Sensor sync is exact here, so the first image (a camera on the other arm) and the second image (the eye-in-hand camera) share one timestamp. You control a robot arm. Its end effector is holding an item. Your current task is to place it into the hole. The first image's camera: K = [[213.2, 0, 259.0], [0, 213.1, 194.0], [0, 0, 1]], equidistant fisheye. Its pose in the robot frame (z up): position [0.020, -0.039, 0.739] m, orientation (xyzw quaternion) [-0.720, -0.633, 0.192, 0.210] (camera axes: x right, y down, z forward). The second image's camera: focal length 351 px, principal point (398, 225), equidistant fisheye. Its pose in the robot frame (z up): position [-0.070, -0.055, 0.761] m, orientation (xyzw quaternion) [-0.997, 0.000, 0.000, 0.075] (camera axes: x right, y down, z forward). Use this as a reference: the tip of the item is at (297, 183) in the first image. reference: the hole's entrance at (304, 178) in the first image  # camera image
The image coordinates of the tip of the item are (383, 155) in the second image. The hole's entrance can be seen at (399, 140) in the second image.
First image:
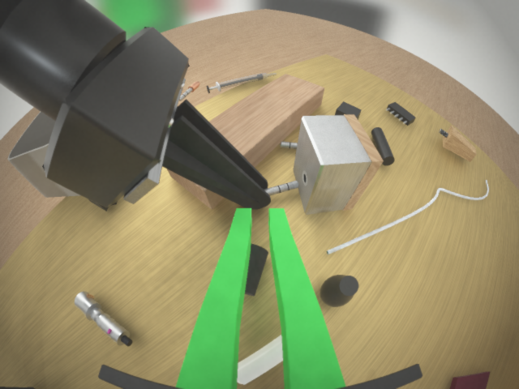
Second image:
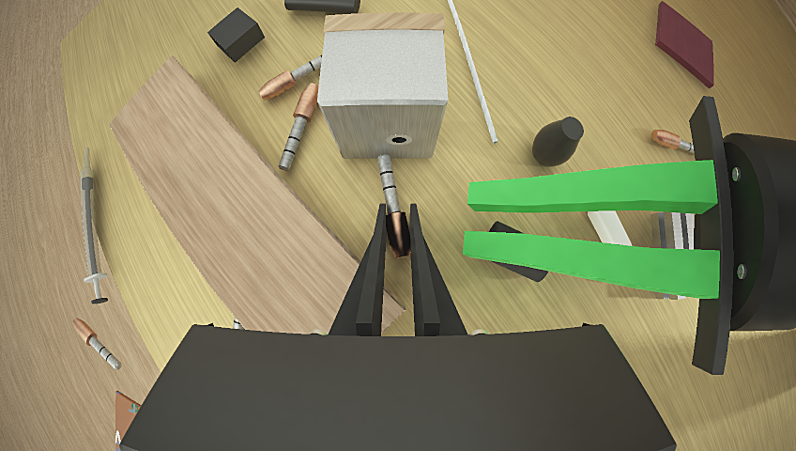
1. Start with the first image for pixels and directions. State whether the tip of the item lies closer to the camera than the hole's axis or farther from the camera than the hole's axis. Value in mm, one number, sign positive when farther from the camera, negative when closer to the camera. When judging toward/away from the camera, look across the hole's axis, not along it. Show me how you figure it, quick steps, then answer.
The first image: tip at (297, 183), hole at (304, 178)
The second image: tip at (383, 155), hole at (399, 140)
Let g be the gap along the axis, d the offset away from the first image's camera, and s the offset downward in the first image
s ≈ 3.8 mm
In the first image it looks 6.4 mm out along the axis: 0.96 g + 0.28 d = 6.4
In the second image it looks -7.9 mm across the axis (right is positive): -0.58 d + 0.81 s = -7.9
Solving: g = 1.1 mm, d = 18.9 mm
Answer: 18.9

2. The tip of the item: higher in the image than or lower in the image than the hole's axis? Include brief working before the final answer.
Tip at (297, 183), hole at (304, 178)
Gap along the axis ≈ 1.2 mm
Pushed straight in, it lands at (299, 183)
Its miss has a component of 4.8 px down in the image
Scale that way ≈ 1.27 px/mm
Offset = 4.8 / 1.27 = 3.8 mm
Answer: lower

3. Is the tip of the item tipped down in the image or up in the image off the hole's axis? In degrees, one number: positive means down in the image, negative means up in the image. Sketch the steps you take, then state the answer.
Tip at (297, 183)
20 mm back along its center line: (275, 190)
If it were straight, that would be at (273, 186)
The difference has a component of 3.9 px down in the image
At about 1.24 px/mm, that's 3.9 / 1.24 = 3.1 mm
Its tail end leans asin(3.1 / 20) = 9° that way, so its tip points up in the image
Answer: -9

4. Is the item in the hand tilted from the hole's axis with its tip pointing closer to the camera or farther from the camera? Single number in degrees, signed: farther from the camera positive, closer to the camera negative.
6

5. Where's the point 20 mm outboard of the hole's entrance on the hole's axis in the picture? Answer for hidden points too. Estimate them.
(278, 181)

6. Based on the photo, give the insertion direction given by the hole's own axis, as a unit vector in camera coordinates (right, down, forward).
[0.99, -0.11, 0.06]

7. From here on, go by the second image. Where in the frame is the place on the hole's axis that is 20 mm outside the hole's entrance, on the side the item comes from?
(399, 183)

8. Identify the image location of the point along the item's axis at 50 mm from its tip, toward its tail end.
(403, 256)

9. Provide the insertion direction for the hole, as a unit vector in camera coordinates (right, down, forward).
[0.00, -0.99, 0.15]

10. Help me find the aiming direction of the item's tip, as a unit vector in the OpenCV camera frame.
[-0.19, -0.97, 0.14]

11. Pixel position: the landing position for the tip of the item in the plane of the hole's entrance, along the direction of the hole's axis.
(383, 153)
